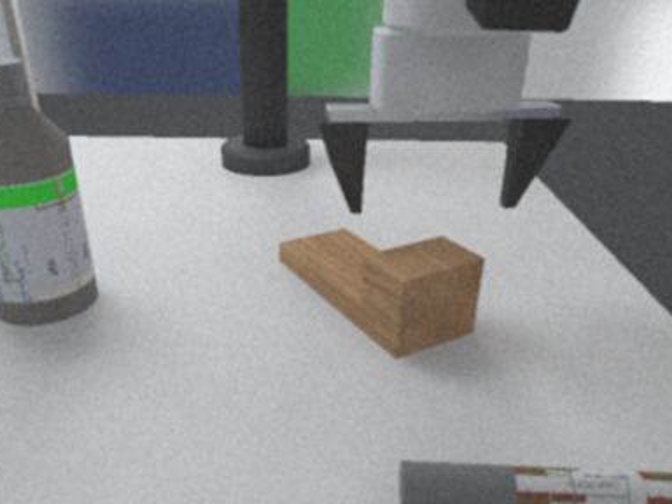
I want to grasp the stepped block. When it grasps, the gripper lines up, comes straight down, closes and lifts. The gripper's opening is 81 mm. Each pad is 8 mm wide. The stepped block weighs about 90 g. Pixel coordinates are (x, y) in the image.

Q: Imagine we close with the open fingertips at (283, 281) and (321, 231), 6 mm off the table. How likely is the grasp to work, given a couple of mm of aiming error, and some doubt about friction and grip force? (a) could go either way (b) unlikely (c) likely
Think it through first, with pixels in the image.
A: Way in: clear.
The fingers overlap it by 7 mm from their tips.
They meet a corner or a slope.
That's too steep for friction to hold.
Answer: b
